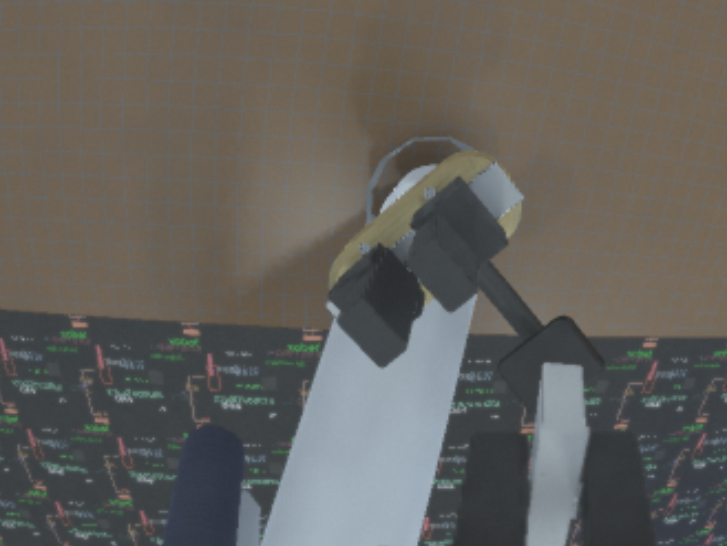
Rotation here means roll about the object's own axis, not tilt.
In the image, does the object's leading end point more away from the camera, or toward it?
Away
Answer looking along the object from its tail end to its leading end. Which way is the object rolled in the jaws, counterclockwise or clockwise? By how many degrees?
6° clockwise
